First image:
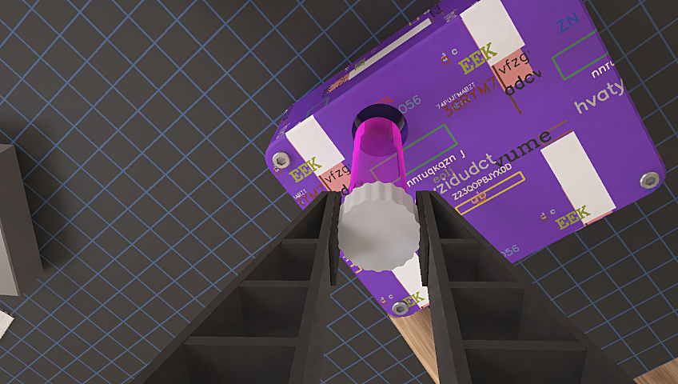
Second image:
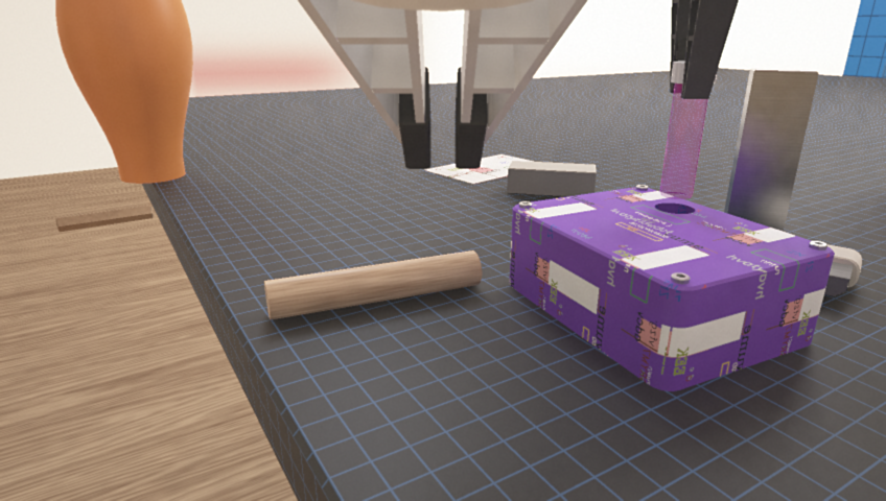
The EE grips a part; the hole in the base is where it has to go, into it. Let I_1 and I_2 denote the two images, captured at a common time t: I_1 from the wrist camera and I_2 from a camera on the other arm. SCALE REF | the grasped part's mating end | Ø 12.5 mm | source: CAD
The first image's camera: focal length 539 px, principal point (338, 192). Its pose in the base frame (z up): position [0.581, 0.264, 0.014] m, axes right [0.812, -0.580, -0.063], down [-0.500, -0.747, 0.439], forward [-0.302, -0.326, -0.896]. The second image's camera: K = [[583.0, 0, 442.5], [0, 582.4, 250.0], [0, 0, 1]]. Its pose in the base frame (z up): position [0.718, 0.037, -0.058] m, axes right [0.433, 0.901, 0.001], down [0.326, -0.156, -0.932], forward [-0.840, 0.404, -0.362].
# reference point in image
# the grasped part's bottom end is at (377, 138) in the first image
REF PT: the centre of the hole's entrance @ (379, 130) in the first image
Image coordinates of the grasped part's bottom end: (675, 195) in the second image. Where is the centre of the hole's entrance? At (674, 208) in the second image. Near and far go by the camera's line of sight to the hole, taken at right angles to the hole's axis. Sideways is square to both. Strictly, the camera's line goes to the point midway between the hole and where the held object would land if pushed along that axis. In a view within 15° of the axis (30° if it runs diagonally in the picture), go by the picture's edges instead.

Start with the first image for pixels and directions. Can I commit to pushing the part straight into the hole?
Yes. It's lined up and straight, so guide it straight in.
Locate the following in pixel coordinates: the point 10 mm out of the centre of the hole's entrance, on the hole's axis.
(380, 143)
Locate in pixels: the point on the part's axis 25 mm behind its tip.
(378, 176)
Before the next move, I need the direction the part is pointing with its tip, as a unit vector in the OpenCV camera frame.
[0.06, -0.44, 0.90]
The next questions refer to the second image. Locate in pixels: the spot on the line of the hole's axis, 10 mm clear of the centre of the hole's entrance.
(678, 184)
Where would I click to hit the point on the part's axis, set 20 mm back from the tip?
(683, 146)
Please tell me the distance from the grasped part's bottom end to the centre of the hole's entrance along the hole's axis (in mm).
5 mm
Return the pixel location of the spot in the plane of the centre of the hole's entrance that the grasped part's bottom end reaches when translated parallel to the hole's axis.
(673, 207)
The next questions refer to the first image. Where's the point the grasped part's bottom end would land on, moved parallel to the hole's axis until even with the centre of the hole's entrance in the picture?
(377, 131)
